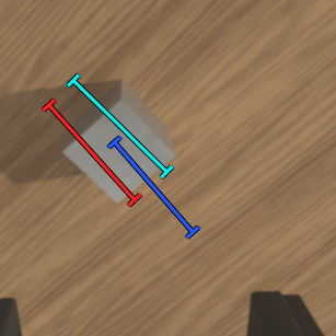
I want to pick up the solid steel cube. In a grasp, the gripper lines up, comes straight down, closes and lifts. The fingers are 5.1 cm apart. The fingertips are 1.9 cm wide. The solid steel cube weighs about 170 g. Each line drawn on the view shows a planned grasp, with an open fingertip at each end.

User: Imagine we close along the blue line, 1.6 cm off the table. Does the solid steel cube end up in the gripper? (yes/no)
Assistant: no
